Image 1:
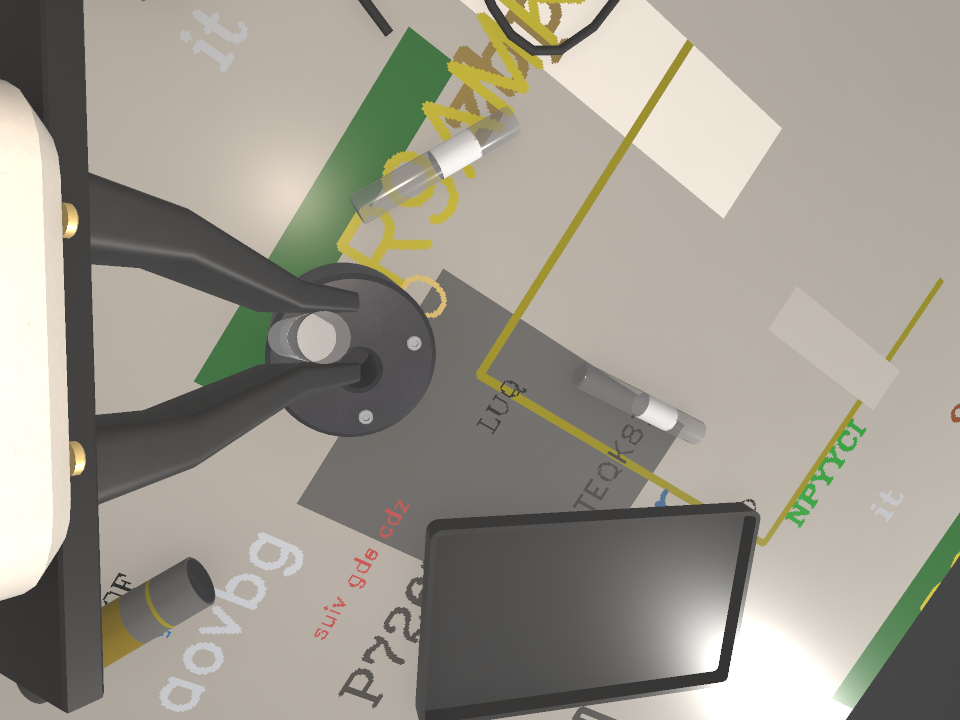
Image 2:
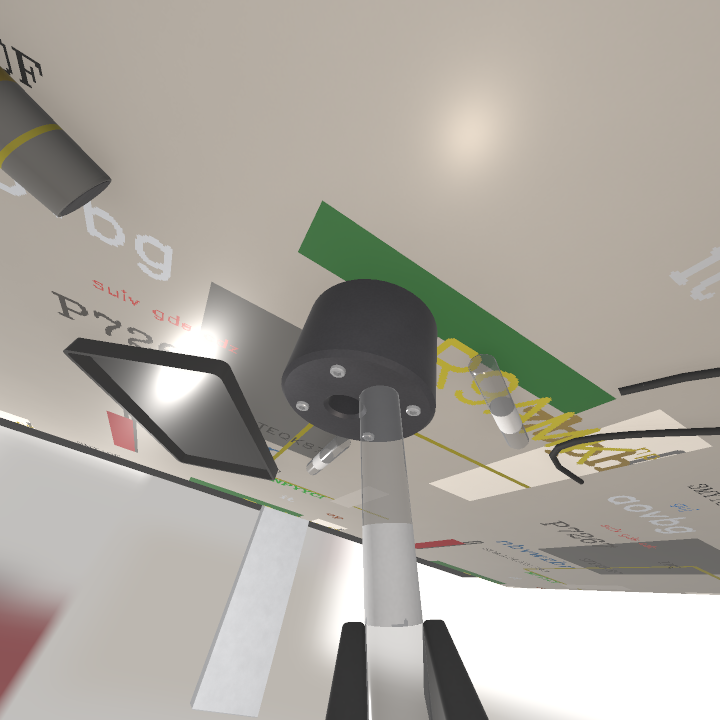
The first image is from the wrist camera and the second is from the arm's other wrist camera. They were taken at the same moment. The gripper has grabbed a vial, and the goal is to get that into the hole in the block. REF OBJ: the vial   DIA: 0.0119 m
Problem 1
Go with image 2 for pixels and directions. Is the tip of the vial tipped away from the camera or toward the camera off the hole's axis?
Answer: Toward
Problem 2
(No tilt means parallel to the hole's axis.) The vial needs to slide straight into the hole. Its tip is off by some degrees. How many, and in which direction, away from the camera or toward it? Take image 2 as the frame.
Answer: 5.9 degrees, toward the camera.
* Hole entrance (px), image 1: (358, 370)
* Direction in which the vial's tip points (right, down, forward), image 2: [-0.02, -0.83, 0.56]
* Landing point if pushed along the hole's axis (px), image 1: (287, 333)
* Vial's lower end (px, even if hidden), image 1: (286, 337)
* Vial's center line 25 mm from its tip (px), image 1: (297, 337)
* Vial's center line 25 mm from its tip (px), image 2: (384, 481)
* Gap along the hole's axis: 8.0 mm
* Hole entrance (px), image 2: (344, 407)
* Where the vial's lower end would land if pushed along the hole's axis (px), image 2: (382, 373)
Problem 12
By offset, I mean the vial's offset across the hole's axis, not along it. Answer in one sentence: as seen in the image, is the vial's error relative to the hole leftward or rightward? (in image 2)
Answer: Its error is rightward.
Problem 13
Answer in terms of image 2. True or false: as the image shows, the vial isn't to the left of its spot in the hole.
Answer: True
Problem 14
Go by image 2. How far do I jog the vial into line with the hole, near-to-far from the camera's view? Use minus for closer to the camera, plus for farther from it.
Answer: +25.1 mm
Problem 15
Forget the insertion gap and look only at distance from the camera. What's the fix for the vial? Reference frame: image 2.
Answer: Move it away from the camera.
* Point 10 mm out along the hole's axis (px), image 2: (339, 431)
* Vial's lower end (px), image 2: (378, 394)
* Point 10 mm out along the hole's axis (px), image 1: (361, 377)
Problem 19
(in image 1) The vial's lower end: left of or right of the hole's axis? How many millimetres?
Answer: 23.0 mm left
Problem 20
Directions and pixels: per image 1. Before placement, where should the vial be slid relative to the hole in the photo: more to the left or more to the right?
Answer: It should be slid more to the right.
